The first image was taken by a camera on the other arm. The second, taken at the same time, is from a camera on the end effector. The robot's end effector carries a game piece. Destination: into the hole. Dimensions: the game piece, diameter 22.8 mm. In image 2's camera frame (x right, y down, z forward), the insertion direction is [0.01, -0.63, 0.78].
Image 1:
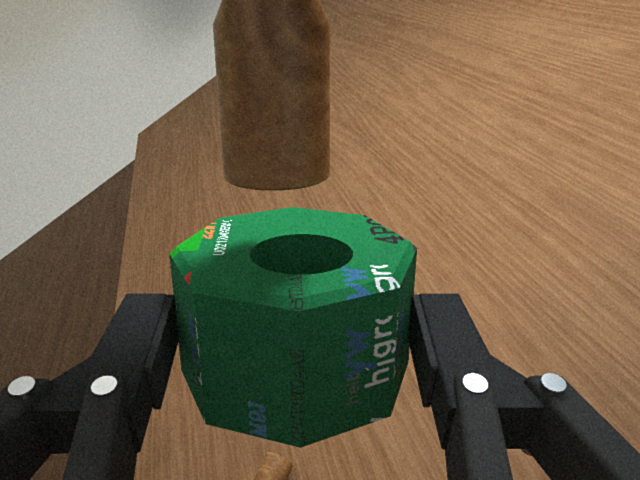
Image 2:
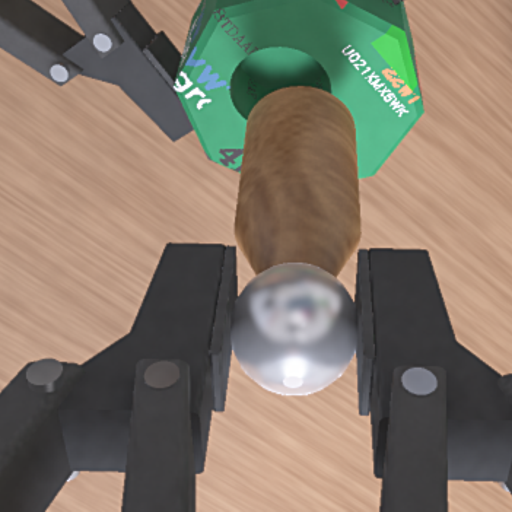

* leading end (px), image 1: (277,176)
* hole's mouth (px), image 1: (301,252)
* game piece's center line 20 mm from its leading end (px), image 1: (273,79)
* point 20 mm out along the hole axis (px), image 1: (301,165)
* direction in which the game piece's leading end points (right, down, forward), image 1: [0.00, 0.93, 0.37]
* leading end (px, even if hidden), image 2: (300,130)
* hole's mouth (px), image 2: (280,91)
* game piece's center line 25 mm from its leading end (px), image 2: (298,211)
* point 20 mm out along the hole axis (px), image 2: (276,145)
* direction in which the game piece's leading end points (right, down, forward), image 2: [0.01, -0.62, 0.78]
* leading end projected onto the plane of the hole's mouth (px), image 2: (302,84)
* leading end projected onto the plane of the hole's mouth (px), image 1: (278,250)
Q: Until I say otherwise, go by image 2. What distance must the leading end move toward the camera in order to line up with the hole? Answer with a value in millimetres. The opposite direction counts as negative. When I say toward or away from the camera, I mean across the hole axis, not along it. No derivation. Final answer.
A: -2.1
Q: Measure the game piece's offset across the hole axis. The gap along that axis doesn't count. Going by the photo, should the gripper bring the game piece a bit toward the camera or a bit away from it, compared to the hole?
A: A bit away from the camera, 2.1 mm.
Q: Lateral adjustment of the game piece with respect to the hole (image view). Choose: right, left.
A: Left
